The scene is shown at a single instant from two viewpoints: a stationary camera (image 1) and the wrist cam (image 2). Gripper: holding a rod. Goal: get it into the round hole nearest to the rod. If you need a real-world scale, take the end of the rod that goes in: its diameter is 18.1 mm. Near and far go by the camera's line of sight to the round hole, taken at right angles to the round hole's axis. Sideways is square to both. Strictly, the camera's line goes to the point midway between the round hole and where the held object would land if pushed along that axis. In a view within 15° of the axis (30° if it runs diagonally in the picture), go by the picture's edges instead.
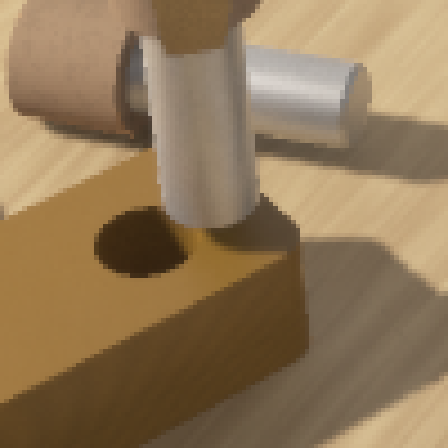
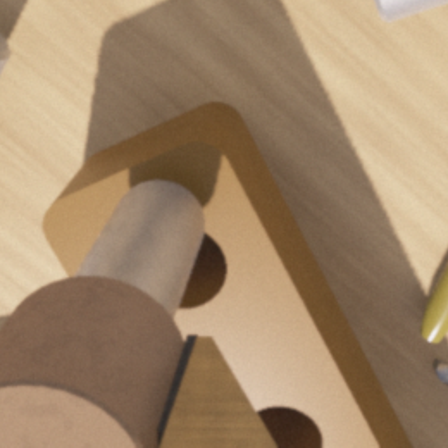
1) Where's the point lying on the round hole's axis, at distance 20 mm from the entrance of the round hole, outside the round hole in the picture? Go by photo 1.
(134, 158)
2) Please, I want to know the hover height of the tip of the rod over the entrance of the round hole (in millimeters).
4.7
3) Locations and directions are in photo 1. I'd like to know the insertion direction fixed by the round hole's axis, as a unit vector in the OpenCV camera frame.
[0.06, 0.81, 0.58]
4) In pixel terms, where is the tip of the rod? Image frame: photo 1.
(212, 201)
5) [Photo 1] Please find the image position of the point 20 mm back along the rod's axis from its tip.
(202, 117)
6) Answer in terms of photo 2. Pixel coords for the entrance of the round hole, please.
(181, 267)
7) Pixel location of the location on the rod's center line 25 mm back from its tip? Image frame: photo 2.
(131, 282)
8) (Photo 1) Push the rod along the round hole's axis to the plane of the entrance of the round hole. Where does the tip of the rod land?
(214, 220)
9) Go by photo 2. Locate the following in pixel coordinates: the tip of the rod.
(161, 219)
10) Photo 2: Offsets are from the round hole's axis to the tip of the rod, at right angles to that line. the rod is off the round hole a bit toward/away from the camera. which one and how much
toward, 11.0 mm
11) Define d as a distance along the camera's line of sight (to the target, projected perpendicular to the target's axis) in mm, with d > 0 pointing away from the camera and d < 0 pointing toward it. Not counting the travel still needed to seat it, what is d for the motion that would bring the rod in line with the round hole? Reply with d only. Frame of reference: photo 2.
11.0
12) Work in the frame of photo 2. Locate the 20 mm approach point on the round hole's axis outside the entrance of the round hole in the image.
(161, 319)
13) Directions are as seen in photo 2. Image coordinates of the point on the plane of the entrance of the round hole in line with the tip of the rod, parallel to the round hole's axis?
(165, 210)
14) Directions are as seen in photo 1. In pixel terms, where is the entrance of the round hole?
(146, 241)
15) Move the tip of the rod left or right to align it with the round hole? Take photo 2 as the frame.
Right
